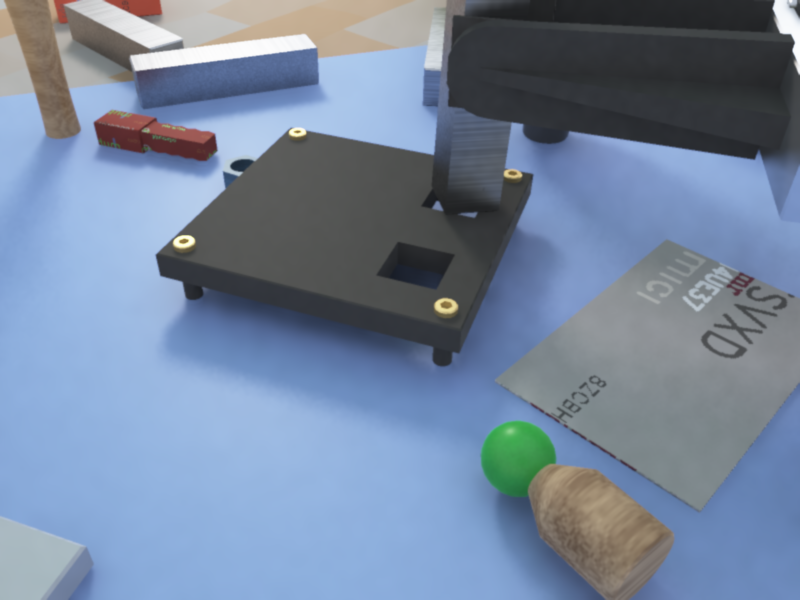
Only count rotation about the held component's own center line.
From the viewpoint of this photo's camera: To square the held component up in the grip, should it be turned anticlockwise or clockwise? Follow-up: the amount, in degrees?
clockwise, 24°
